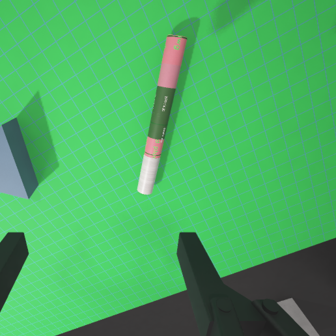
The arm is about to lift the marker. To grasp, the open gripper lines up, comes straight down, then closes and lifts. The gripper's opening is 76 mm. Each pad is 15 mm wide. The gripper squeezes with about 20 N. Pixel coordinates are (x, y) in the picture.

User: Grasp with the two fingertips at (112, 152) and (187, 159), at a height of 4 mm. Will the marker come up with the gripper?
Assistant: Yes.
